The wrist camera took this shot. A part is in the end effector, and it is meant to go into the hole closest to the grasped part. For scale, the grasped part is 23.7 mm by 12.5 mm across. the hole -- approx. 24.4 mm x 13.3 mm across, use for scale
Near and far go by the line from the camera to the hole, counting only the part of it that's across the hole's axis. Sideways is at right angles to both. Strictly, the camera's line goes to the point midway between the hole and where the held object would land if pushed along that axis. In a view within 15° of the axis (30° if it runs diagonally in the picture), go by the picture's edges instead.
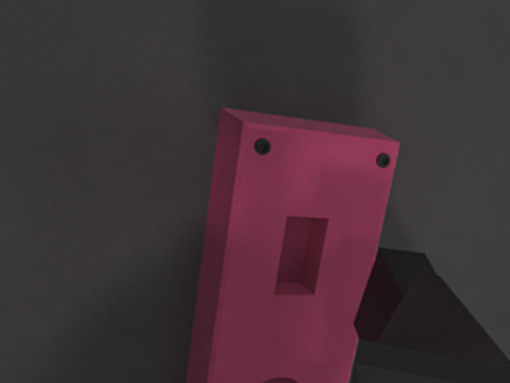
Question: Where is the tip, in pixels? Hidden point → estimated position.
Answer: (387, 287)

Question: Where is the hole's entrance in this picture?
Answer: (301, 257)

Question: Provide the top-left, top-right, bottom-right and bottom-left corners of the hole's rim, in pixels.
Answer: (287, 215), (328, 218), (314, 295), (273, 295)

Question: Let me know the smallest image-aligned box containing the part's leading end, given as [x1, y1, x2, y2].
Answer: [355, 248, 421, 324]

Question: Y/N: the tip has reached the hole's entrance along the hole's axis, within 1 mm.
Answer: no

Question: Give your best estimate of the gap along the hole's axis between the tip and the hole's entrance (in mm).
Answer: 39 mm

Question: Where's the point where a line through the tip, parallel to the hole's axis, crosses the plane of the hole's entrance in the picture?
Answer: (320, 236)

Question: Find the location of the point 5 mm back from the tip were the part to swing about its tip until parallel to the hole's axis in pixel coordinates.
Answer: (397, 295)

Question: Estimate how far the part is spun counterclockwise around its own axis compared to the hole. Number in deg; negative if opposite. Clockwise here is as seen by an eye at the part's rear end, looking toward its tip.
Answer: 0.0

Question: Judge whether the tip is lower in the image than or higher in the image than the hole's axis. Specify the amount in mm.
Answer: higher, 8 mm

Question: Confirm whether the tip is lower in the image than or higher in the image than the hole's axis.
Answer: higher

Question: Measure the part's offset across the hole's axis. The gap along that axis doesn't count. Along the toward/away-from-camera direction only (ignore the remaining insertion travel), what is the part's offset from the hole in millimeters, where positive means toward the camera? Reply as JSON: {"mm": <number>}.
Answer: {"mm": -1}

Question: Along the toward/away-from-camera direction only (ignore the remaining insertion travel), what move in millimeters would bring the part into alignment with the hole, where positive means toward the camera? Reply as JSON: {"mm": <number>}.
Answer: {"mm": 1}
